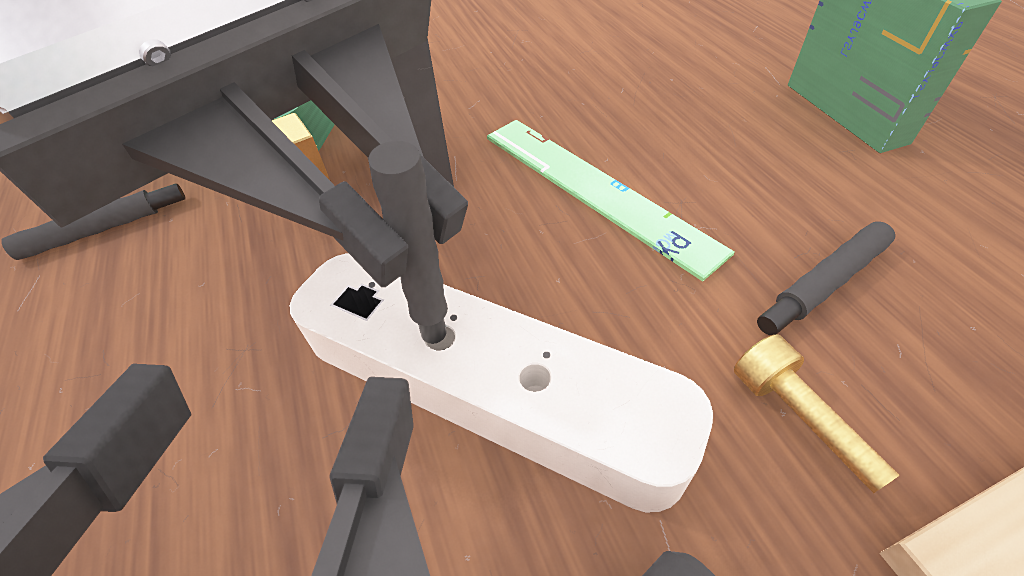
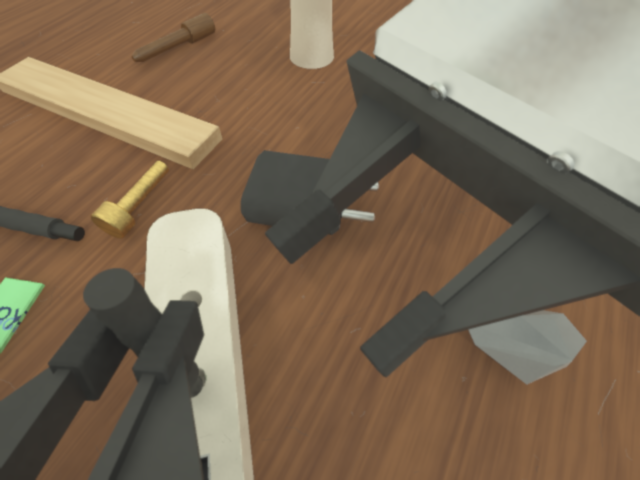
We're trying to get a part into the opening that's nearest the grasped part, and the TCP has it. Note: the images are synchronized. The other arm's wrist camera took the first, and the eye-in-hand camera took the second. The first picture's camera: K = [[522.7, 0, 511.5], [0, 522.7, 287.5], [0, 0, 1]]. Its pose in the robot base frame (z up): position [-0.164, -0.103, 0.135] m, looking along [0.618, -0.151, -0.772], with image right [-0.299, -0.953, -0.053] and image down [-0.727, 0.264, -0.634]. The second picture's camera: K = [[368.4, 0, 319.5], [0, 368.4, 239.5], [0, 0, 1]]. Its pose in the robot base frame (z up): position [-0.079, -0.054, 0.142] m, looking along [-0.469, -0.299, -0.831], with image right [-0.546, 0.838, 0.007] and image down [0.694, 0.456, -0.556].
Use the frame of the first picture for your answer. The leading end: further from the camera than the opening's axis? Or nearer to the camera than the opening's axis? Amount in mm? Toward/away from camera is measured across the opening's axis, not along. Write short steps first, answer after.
The first picture: leading end at (433, 333), opening at (440, 337)
The second picture: leading end at (192, 386), opening at (193, 380)
Let g be the gap along the axis, d the offset away from the first picture's camera, and s the offset to the right in the first picture
s ≈ -1.3 mm
In the first picture it looks 1.6 mm out along the axis: 0.58 g + 0.81 d + 0.01 s = 1.6
In the second picture it looks 1.6 mm across the axis (down is positive): 1.0 d + 0.06 s = 1.6
Solving: g = 0.4 mm, d = 1.7 mm
Final answer: Further, 1.7 mm
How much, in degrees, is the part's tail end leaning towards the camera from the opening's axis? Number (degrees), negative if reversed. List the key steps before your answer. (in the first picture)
Leading end at (433, 333)
50 mm back along its center line: (403, 198)
If it were straight, that would be at (390, 189)
The difference has a component of 11.6 px nearer to the camera
At about 3.27 px/mm, that's 11.6 / 3.27 = 3.5 mm
Its tail end leans asin(3.5 / 50) = 4° that way, so its leading end points further from the camera
Final answer: 4
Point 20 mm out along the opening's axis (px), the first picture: (426, 290)
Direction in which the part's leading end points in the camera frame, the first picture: [0.00, 0.59, 0.81]
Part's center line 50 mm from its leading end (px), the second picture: (130, 313)
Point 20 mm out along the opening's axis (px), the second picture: (172, 362)
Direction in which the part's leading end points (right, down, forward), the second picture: [-0.01, 0.62, 0.78]
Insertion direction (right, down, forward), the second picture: [-0.01, 0.56, 0.83]
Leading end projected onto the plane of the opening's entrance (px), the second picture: (192, 387)
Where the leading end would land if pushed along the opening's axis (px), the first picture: (434, 334)
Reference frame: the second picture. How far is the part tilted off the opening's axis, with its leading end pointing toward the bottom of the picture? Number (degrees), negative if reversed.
5
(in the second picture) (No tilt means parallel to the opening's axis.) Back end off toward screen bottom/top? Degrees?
Toward screen top, 5°
